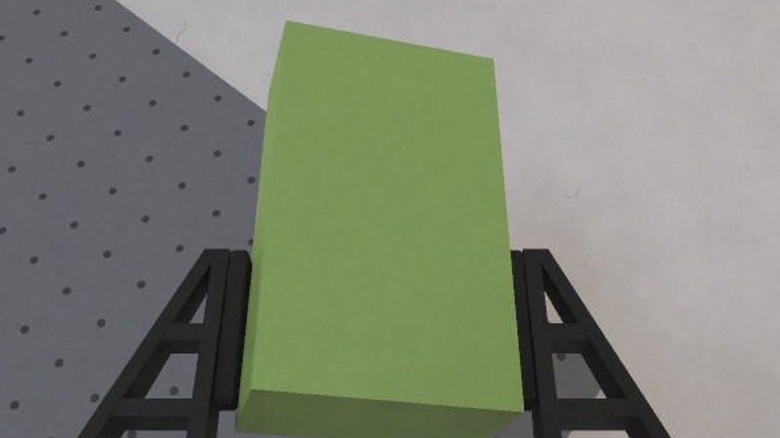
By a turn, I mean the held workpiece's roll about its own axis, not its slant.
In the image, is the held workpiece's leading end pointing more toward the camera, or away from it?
Away

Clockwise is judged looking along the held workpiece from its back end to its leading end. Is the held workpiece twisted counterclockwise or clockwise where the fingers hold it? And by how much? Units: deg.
Clockwise, 15.4°

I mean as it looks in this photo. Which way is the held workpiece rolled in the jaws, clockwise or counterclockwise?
Clockwise
